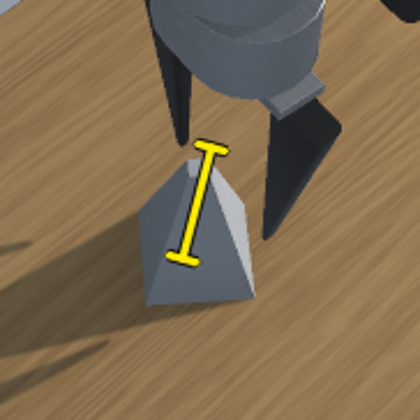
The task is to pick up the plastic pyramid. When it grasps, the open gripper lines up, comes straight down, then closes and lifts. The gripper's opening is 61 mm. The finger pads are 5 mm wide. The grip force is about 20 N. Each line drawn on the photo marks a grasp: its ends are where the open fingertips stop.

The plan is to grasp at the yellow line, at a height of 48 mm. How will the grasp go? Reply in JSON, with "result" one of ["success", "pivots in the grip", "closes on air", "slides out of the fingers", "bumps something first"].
{"result": "success"}
